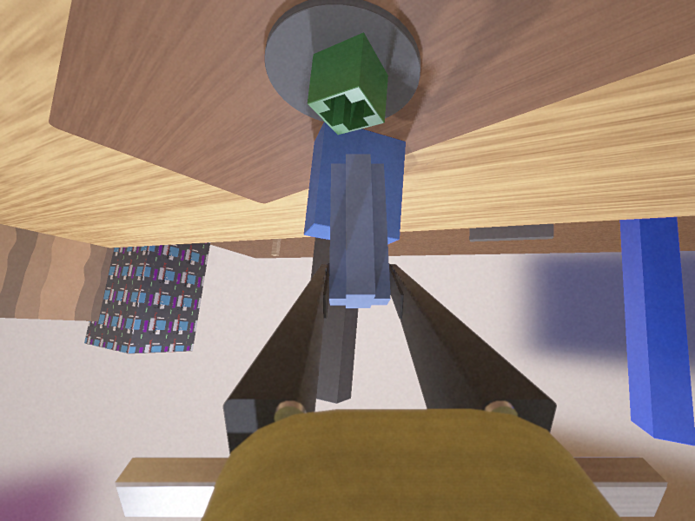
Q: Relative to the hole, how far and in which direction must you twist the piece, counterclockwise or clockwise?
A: Twist it 30° counterclockwise.

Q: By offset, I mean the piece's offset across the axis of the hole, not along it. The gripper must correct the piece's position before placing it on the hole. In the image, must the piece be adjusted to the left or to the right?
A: To the left

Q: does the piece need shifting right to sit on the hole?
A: no

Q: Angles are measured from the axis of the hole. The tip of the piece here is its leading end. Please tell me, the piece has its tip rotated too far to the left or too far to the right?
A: Too far to the left.

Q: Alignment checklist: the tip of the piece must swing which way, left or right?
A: right

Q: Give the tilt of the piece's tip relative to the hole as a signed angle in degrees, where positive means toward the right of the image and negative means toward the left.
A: -5°

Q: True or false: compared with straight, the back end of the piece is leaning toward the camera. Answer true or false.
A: true
